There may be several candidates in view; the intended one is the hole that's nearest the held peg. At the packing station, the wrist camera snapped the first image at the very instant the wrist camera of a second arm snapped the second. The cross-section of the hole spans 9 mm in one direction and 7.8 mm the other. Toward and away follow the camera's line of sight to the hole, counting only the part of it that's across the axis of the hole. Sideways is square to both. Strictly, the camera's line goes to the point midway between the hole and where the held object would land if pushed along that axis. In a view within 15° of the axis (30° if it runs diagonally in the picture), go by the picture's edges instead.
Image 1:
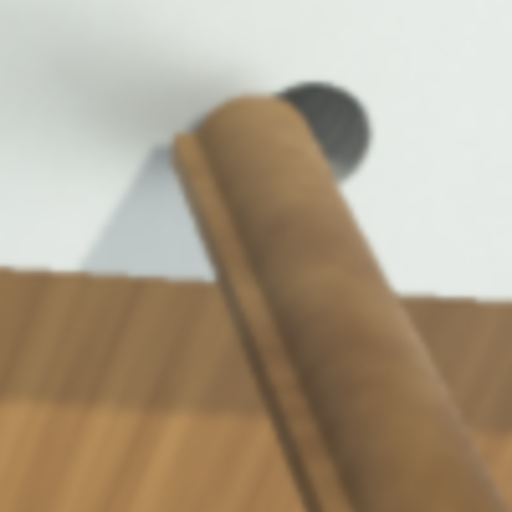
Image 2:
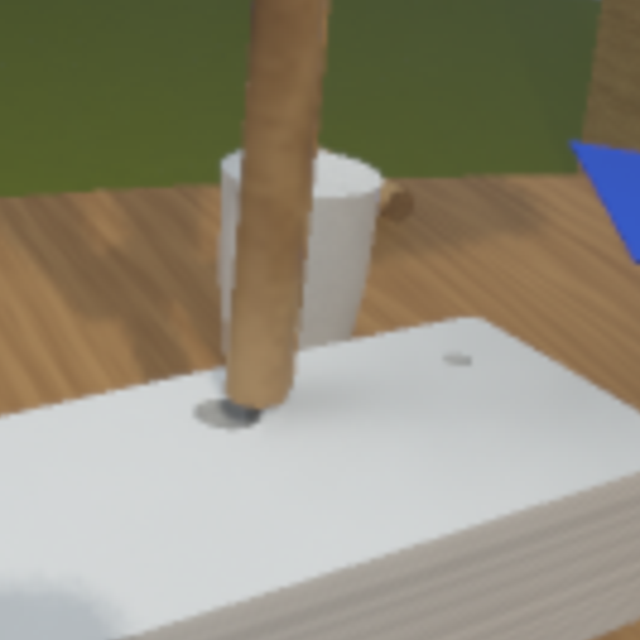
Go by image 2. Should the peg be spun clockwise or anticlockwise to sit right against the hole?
clockwise
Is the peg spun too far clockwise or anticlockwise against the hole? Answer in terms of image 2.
anticlockwise
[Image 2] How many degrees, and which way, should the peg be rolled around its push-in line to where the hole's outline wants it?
4° clockwise.
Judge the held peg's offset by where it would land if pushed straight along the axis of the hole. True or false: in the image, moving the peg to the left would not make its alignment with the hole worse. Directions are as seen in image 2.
True
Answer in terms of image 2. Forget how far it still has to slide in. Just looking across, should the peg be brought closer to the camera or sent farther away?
closer
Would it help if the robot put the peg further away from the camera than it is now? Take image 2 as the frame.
No
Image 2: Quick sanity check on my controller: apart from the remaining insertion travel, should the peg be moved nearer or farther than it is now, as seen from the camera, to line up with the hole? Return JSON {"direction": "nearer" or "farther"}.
{"direction": "nearer"}
